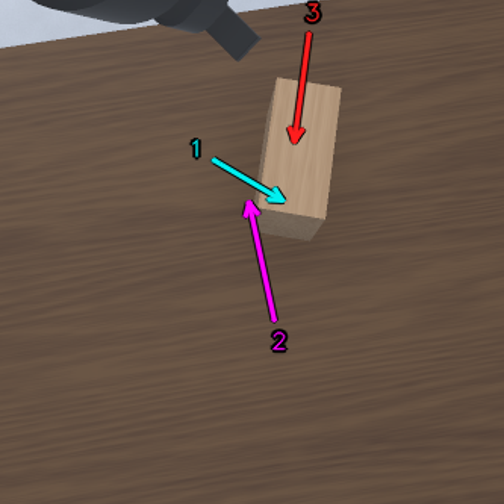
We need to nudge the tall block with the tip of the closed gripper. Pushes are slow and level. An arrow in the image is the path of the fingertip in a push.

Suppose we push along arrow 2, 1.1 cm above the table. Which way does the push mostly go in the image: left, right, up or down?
up

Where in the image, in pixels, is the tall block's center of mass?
(294, 162)

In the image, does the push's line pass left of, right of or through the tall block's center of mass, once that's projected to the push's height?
Left of it

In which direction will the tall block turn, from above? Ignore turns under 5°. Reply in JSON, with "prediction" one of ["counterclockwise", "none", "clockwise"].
{"prediction": "clockwise"}
